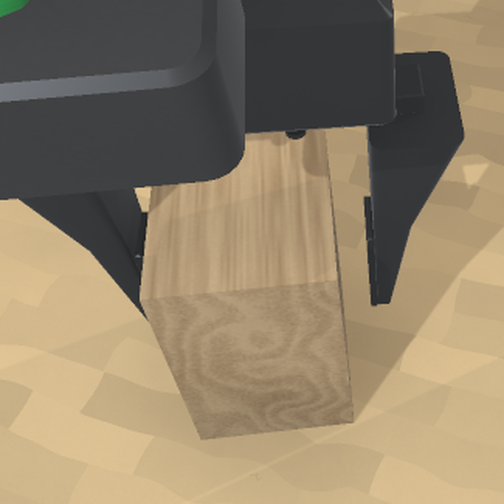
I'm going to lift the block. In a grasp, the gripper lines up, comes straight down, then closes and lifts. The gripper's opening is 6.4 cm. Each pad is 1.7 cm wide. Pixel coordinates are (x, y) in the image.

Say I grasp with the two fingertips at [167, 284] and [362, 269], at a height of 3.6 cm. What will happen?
It's held firmly, and lifts cleanly.
